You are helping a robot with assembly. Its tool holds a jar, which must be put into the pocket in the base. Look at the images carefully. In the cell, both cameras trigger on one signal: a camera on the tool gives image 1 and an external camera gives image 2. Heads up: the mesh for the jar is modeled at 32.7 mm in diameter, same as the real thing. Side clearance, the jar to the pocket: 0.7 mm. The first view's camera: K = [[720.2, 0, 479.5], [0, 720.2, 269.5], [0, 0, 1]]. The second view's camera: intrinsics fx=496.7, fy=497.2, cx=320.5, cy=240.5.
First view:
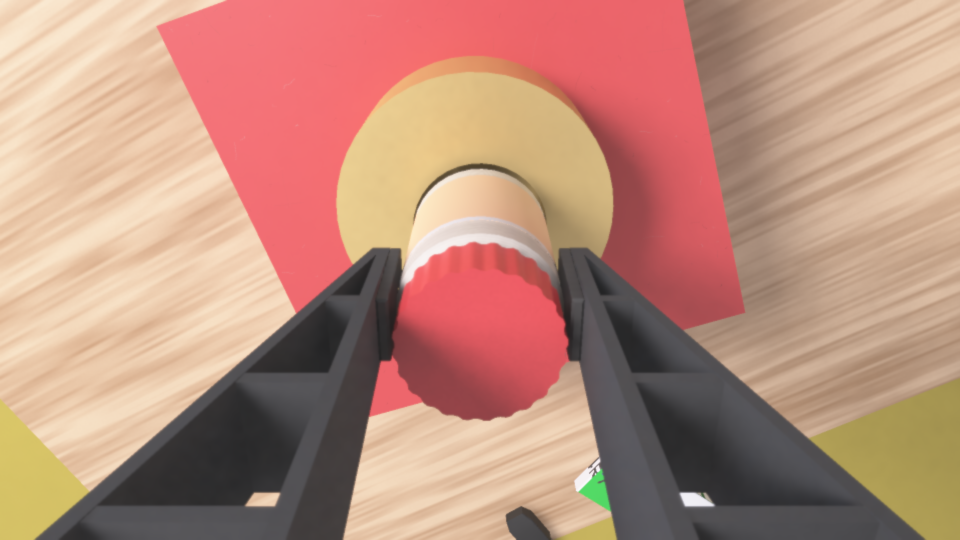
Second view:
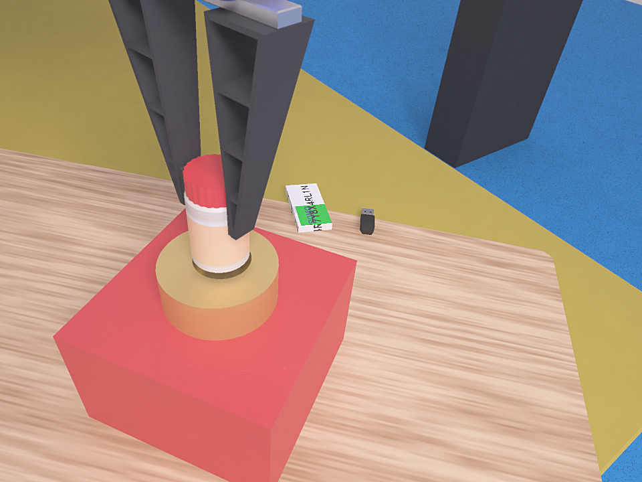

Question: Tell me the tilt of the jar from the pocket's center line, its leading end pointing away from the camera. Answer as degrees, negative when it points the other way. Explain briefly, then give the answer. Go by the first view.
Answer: Leading end at [480, 230]
50 mm back along its center line: [480, 326]
If it were straight, that would be at [480, 326]
The difference has a component of 0.0 px towards the camera
At about 4.72 px/mm, that's 0.0 / 4.72 = 0.0 mm
Its rear end leans asin(0.0 / 50) = 0° that way
Final answer: 0
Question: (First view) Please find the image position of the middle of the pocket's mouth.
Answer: [480, 228]
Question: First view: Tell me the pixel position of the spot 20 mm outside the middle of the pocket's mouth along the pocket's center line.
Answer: [480, 259]
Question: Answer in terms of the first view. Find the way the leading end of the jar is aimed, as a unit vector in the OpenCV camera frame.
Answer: [0.00, -0.41, 0.91]
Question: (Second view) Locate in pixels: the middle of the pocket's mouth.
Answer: [222, 258]
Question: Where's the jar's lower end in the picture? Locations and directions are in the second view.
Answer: [221, 255]
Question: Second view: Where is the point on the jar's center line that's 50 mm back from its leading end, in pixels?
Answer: [215, 183]
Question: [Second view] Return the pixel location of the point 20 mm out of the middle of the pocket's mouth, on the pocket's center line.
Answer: [220, 232]
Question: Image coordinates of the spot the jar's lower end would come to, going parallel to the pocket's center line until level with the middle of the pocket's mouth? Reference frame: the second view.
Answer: [221, 258]
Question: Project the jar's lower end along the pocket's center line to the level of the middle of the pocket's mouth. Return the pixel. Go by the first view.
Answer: [480, 226]
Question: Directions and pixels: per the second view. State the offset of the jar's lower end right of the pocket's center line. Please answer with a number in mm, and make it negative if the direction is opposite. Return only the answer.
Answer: -0.4
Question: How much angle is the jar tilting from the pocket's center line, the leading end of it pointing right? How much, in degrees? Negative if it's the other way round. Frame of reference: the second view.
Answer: 0
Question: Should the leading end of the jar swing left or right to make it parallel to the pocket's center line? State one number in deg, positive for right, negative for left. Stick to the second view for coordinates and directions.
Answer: 0
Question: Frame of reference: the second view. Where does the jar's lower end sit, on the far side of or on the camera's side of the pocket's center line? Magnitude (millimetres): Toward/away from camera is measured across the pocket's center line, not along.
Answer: Camera's side, 0.3 mm
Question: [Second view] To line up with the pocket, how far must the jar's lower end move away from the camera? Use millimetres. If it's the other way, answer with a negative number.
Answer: 0.3
